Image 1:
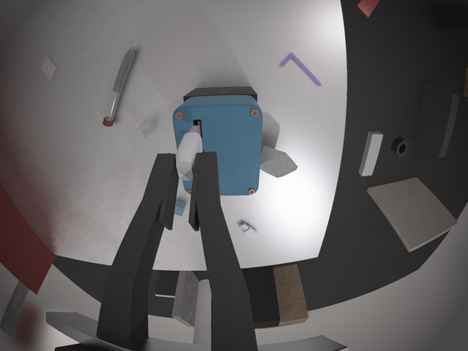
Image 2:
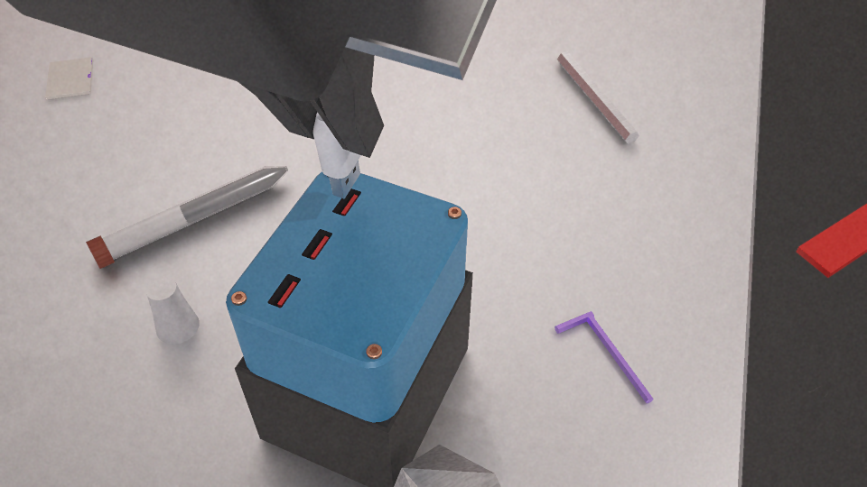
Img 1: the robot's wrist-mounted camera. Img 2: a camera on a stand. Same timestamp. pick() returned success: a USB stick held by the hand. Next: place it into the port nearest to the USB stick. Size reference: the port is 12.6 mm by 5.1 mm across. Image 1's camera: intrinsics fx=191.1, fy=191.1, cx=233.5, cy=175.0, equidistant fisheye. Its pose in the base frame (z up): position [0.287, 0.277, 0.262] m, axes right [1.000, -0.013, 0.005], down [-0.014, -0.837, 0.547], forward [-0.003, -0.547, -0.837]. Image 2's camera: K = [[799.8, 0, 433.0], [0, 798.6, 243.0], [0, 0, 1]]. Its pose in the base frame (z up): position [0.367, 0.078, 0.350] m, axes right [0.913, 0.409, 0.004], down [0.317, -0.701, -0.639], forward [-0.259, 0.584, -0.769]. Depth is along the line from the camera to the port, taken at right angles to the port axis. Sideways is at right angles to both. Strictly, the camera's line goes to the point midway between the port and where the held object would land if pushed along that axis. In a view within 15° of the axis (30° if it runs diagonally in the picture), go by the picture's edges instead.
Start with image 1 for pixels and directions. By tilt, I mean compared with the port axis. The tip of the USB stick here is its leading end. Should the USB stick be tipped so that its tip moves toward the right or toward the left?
Its tip should move toward the right.
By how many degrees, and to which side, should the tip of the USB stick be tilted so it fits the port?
3° to the right
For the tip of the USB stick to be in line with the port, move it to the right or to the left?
left
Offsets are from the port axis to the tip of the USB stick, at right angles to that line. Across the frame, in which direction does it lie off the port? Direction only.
right
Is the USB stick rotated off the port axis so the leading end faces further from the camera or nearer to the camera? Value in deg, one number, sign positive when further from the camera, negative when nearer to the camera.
-5
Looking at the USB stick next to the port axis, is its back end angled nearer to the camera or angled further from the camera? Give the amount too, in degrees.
5° further
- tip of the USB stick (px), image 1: [196, 134]
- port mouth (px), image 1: [197, 128]
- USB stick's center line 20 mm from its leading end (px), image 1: [190, 152]
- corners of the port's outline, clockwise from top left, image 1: [192, 119], [200, 119], [202, 137], [194, 138]
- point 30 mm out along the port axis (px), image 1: [188, 148]
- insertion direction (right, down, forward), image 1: [-0.01, -0.55, 0.84]
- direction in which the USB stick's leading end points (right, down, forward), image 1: [-0.01, -0.63, 0.78]
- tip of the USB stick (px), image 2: [346, 184]
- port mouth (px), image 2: [347, 201]
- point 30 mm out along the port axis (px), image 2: [339, 137]
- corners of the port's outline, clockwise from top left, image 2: [349, 187], [362, 191], [344, 216], [331, 211]
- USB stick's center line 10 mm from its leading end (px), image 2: [343, 165]
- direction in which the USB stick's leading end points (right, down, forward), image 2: [0.03, 0.56, 0.82]
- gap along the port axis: 9.4 mm
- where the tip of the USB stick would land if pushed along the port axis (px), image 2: [349, 203]
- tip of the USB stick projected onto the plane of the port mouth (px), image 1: [199, 129]
